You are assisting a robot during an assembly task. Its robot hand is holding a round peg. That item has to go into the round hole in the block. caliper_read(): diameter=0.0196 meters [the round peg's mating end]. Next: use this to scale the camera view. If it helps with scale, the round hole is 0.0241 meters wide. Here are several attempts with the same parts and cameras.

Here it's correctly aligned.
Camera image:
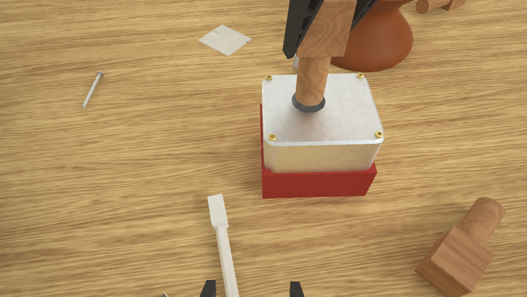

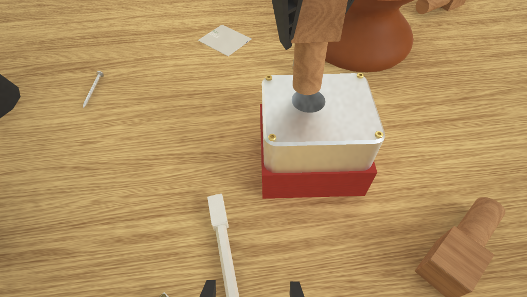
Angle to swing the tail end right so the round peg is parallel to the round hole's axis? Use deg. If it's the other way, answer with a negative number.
1

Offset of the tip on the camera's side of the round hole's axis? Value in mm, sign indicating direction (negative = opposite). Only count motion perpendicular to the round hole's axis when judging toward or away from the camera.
-1.8
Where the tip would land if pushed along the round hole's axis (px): (305, 98)
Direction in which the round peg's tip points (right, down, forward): [0.03, 0.59, 0.80]

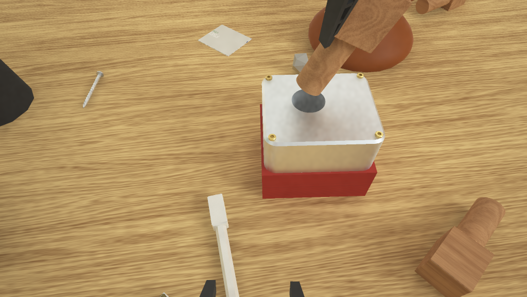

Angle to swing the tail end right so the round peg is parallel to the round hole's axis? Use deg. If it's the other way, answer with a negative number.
-25

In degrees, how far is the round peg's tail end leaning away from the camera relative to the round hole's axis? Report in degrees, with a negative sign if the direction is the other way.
10

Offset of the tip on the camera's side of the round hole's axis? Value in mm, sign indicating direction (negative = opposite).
-1.7
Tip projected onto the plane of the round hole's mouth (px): (306, 98)
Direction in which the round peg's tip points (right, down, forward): [-0.44, 0.59, 0.67]

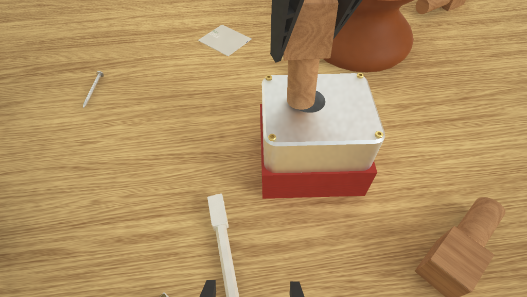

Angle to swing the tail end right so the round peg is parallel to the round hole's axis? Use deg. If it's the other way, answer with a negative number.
2

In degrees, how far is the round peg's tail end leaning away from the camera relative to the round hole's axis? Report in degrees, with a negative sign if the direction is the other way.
3

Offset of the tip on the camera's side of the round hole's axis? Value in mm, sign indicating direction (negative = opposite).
1.4
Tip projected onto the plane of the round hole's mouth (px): (300, 100)
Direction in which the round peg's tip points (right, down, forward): [0.04, 0.64, 0.77]

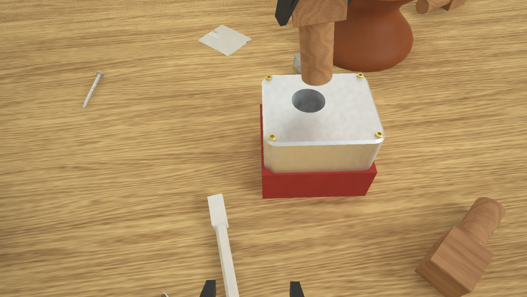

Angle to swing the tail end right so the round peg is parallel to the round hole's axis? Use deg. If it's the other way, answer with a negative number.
8

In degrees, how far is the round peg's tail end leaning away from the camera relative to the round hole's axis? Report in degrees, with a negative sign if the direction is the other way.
2

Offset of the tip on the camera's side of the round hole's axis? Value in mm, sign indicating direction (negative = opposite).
3.2
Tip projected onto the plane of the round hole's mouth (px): (312, 104)
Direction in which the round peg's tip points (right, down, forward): [0.13, 0.64, 0.76]

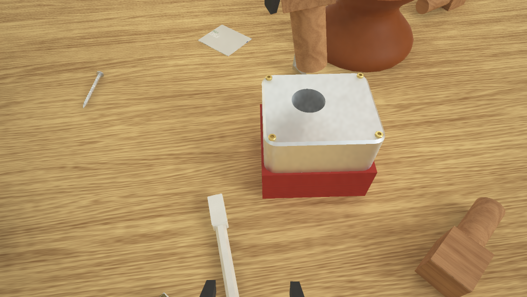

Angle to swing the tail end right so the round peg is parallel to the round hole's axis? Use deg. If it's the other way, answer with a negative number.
10

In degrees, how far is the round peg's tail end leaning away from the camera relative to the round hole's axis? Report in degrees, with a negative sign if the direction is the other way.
1

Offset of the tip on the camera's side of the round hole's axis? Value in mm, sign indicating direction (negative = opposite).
-2.0
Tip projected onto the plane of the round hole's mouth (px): (306, 98)
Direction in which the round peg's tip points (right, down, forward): [0.18, 0.63, 0.76]

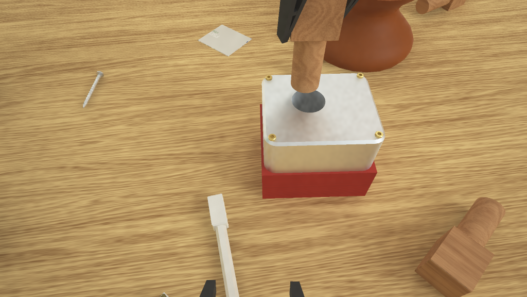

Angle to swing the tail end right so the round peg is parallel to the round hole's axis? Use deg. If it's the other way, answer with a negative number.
0

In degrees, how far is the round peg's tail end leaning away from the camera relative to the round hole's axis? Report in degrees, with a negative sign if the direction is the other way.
0

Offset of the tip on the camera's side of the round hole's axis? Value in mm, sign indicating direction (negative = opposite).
-5.2
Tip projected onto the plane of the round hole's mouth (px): (303, 94)
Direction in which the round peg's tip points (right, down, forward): [0.01, 0.59, 0.80]

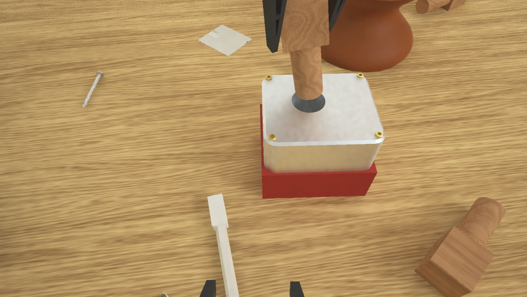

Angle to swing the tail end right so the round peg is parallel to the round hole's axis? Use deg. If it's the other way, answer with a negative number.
11

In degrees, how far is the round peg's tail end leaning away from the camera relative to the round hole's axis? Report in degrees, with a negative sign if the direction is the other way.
1

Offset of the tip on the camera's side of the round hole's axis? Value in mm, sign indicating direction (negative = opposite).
-5.8
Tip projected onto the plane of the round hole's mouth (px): (308, 94)
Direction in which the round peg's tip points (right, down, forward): [0.18, 0.63, 0.75]
